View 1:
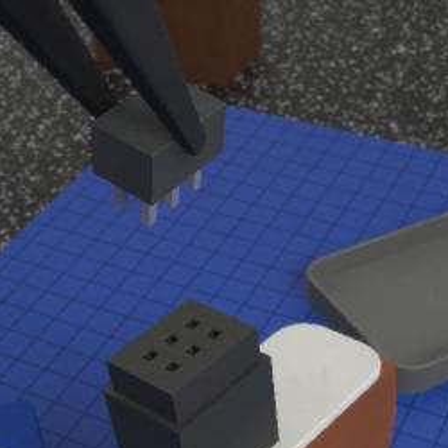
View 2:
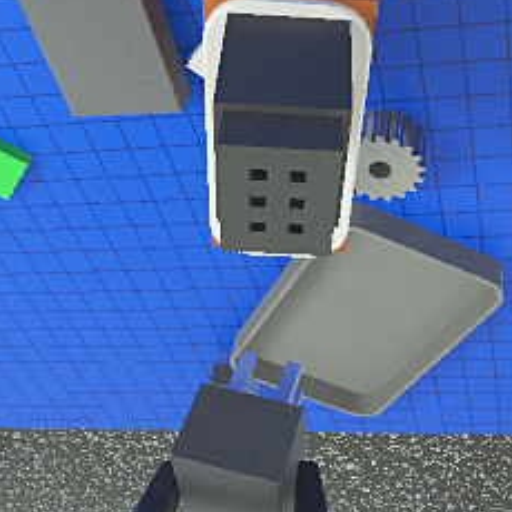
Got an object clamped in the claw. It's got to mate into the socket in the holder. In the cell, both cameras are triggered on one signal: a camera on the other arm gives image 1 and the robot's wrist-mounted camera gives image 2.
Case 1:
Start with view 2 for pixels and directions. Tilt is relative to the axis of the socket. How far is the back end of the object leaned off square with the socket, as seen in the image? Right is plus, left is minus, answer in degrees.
-15°
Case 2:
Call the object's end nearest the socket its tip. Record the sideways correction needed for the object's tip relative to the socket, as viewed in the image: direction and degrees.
Left, 15°
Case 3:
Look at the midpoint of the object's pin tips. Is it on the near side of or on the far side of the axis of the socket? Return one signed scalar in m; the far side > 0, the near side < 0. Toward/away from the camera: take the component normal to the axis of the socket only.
0.0021
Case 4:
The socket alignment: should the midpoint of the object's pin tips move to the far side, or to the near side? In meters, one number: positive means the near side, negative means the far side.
0.0021
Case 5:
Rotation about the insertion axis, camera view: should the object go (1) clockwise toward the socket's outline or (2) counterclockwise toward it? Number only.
1
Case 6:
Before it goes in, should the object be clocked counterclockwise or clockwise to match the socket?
clockwise
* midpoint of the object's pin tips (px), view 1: x=157, y=196
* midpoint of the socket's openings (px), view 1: x=181, y=343
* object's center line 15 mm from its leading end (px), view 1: x=158, y=141
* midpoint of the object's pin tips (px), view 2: x=273, y=387
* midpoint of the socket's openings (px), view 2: x=278, y=204
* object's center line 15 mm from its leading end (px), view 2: x=245, y=466
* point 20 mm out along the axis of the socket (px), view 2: x=273, y=281
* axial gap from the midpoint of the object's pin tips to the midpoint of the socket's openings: 0.0416 m
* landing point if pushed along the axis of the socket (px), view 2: x=284, y=211
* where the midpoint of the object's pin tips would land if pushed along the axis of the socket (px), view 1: x=183, y=337
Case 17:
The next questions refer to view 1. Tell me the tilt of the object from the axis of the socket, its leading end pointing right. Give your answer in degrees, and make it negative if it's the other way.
-9
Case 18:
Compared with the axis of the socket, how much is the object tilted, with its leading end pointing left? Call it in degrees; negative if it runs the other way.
9
